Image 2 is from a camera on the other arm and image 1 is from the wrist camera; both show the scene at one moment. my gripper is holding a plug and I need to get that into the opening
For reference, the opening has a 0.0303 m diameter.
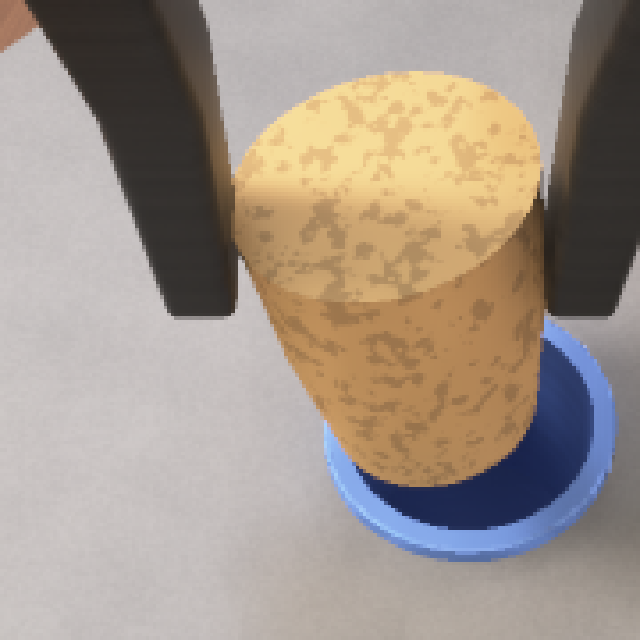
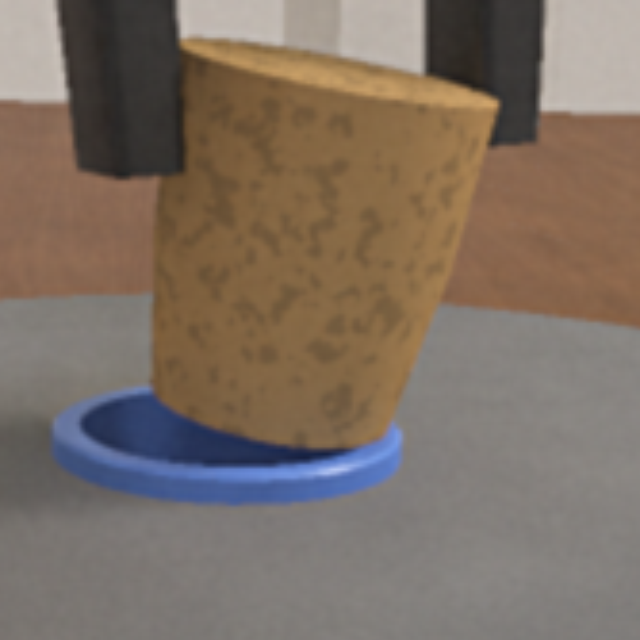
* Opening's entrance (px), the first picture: x=468, y=420
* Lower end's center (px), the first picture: x=433, y=402
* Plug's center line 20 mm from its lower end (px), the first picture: x=406, y=284
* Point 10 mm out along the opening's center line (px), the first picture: x=468, y=372
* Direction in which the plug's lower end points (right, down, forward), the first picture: [0.18, 0.47, 0.86]
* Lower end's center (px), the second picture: x=269, y=404
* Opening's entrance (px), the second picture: x=226, y=424
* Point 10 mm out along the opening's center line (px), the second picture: x=229, y=329
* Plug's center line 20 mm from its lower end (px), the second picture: x=307, y=215
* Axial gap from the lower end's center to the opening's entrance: 2.1 mm
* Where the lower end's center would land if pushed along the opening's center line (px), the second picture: x=268, y=424
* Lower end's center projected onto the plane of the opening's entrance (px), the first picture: x=434, y=412
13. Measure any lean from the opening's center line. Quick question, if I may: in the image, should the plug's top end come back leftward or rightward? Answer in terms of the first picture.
It should come back 7° rightward.
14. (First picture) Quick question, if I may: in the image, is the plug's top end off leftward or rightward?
It is off 7° leftward.
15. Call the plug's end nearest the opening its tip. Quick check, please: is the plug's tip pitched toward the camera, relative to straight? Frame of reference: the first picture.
Yes
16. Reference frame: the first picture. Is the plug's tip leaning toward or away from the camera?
It's leaning toward the camera.
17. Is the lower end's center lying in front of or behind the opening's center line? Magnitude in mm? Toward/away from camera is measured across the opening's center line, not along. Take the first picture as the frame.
Behind, 1.3 mm
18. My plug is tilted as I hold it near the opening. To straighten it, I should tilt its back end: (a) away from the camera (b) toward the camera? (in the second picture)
a
